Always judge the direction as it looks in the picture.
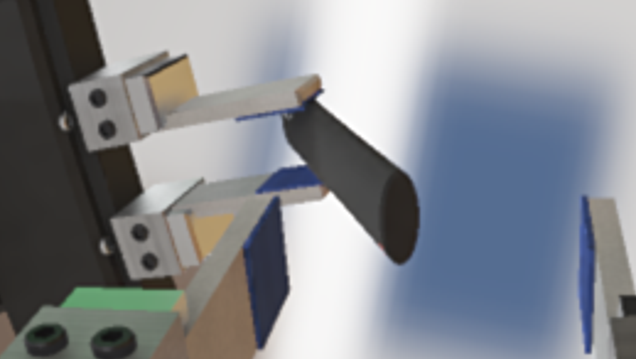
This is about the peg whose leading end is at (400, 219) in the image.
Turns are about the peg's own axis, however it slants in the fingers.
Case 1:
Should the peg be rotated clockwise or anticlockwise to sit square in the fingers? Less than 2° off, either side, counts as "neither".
Anticlockwise
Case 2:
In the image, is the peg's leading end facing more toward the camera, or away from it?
Toward
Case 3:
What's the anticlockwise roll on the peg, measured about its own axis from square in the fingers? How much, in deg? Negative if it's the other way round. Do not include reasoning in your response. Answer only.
-12
